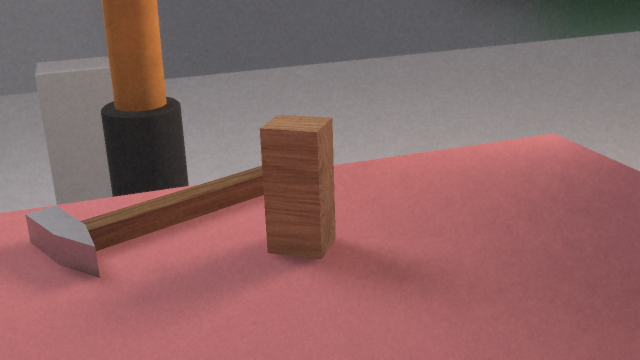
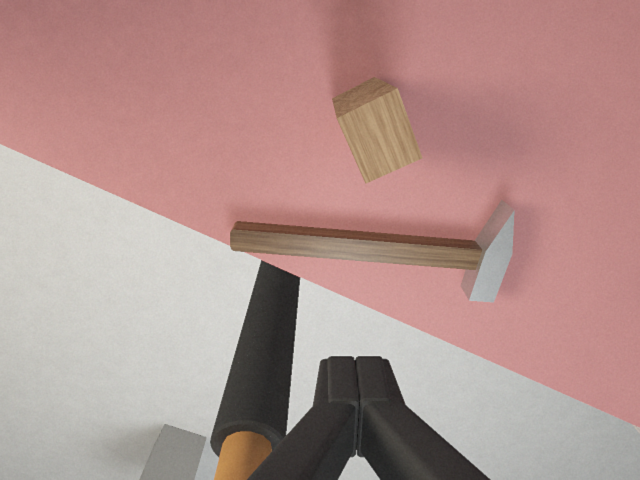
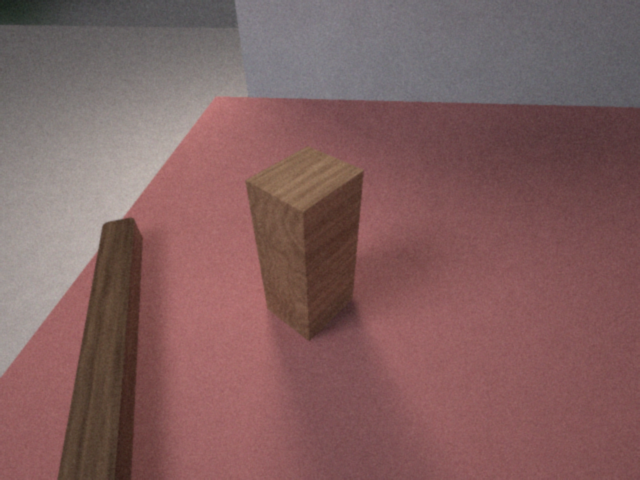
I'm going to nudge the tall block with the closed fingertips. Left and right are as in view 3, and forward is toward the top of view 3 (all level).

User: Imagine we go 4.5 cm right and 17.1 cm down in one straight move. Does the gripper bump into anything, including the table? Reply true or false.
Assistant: true
